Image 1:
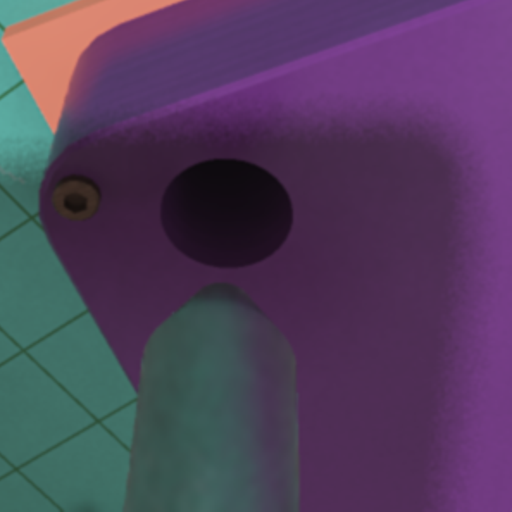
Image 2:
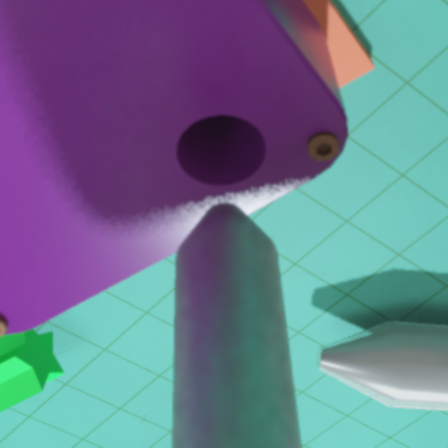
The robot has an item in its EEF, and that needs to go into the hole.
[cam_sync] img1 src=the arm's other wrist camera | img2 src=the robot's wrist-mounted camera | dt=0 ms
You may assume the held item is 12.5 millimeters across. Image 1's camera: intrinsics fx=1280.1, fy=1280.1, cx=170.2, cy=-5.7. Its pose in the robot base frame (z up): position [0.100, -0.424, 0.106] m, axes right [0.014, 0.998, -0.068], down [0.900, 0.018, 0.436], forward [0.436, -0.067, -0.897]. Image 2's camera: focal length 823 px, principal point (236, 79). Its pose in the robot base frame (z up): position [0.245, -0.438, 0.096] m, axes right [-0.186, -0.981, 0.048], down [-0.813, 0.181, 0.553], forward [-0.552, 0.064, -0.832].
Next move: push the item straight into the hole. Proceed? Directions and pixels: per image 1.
Yes. It's lined up and straight, so slide it straight in.
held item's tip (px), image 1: (221, 306)
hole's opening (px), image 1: (226, 214)
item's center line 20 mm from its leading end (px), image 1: (213, 486)
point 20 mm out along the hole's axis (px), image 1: (219, 358)
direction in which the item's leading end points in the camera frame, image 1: [0.07, -0.44, 0.90]
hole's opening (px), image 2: (221, 151)
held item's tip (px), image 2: (224, 217)
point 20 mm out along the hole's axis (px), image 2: (226, 254)
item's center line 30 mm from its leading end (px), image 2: (235, 429)
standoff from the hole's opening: 13.5 mm
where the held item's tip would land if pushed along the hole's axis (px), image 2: (221, 151)
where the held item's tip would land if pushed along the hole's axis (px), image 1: (226, 214)
